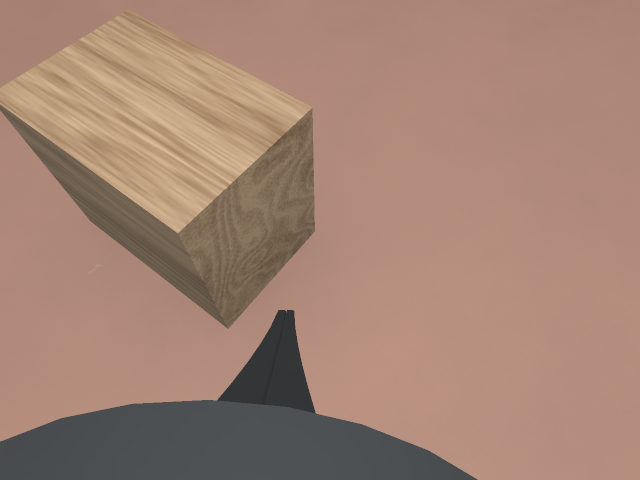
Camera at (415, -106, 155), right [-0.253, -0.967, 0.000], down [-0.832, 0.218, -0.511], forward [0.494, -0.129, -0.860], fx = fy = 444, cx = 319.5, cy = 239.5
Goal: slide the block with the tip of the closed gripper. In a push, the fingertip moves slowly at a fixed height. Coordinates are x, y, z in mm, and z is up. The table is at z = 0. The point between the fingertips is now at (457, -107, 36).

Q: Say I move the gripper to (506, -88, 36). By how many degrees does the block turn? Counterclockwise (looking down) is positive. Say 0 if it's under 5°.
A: 0

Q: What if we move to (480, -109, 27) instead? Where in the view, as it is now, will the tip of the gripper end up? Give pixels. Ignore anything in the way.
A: (278, 271)
